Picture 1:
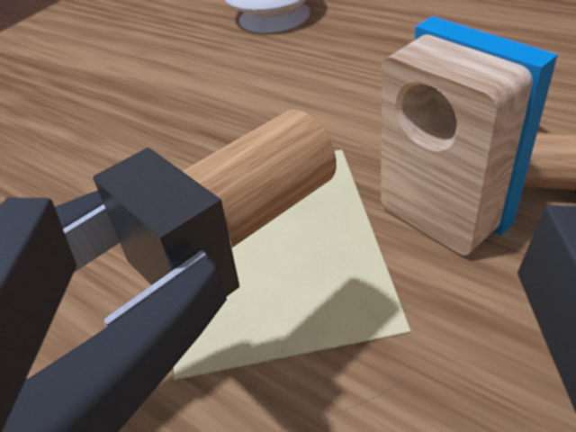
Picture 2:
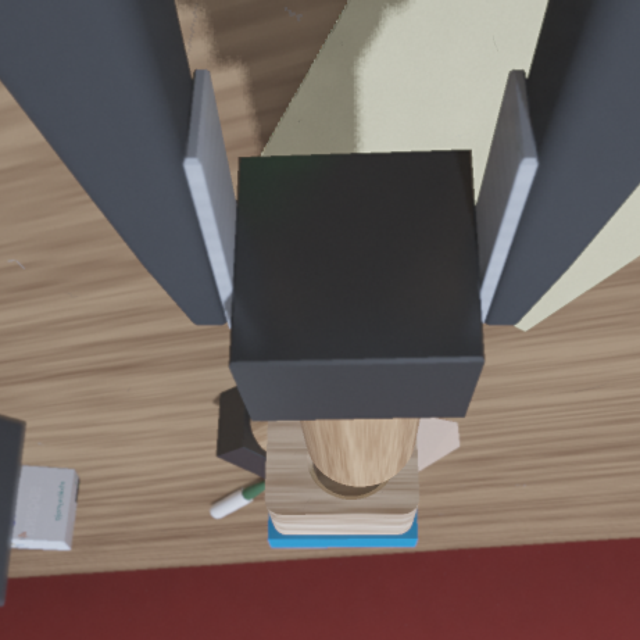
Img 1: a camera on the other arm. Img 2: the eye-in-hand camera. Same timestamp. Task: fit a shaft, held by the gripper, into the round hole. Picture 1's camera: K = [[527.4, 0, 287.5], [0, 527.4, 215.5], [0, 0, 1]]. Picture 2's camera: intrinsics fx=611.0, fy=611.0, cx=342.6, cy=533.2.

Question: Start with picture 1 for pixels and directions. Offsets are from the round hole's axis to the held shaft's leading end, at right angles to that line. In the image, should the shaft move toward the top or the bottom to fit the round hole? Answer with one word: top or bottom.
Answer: bottom
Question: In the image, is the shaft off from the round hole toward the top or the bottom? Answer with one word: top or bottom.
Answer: top
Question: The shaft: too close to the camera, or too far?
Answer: Too close
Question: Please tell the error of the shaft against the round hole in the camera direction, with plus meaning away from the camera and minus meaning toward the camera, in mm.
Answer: -15.1 mm
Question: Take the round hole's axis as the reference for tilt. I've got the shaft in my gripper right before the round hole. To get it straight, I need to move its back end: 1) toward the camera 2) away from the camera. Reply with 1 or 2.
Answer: 2
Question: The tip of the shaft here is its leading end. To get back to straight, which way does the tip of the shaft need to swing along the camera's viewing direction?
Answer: Toward the camera
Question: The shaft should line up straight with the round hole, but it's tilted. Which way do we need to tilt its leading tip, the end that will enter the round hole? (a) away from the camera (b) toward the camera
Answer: b
